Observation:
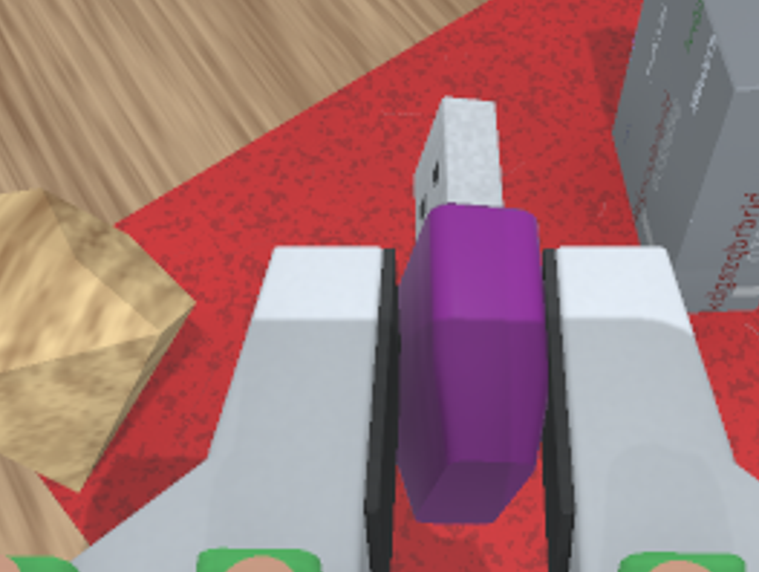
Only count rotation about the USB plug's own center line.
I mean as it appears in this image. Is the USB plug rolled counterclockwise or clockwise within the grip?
Clockwise
